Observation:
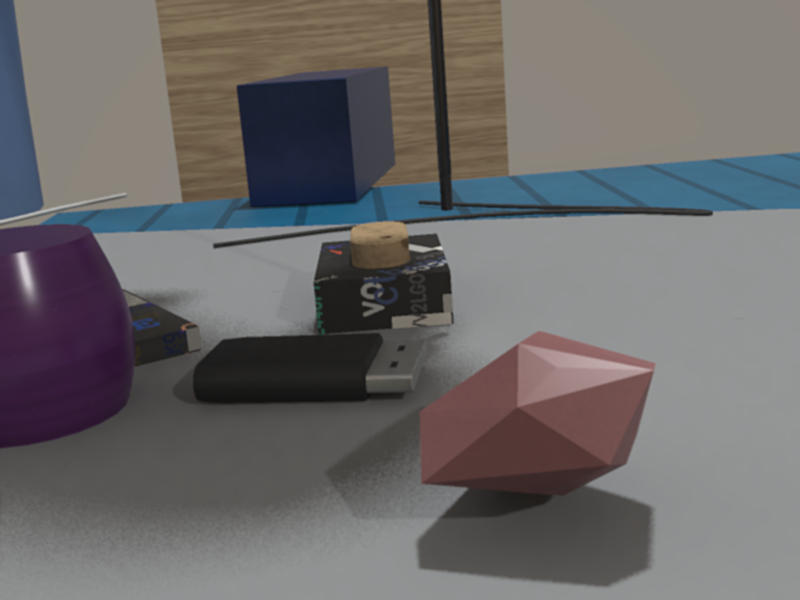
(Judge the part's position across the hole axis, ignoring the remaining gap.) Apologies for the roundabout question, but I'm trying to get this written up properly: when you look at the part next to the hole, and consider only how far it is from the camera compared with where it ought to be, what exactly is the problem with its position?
It's too close to the camera

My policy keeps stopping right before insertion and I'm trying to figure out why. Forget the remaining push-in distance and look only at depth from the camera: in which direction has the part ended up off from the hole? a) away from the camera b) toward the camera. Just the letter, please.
b

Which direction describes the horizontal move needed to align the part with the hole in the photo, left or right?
Left

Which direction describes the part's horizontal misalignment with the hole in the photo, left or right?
Right
